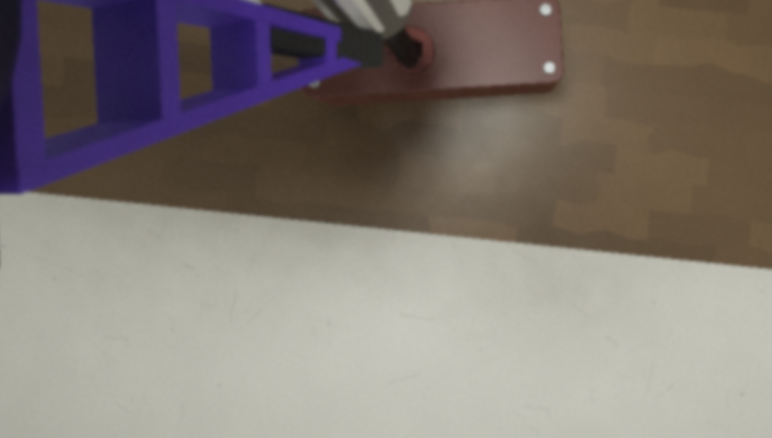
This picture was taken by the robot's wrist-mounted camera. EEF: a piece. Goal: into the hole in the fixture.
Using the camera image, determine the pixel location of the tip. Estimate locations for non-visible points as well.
(409, 57)

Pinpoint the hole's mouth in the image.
(411, 48)

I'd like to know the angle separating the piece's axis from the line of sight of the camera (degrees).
16

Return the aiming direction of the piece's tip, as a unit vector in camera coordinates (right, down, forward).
[-0.02, 0.04, 1.00]

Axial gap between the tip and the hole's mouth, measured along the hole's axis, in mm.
Hard to tell from nearly end-on: probably 0 to 20 mm. A look from the side would help.

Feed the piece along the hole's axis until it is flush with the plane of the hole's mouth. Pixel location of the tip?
(412, 61)

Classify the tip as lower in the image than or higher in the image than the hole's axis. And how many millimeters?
4.7 mm lower

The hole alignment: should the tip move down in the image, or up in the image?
up

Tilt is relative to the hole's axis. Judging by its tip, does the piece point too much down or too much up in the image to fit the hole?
down

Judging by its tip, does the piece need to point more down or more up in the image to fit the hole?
up
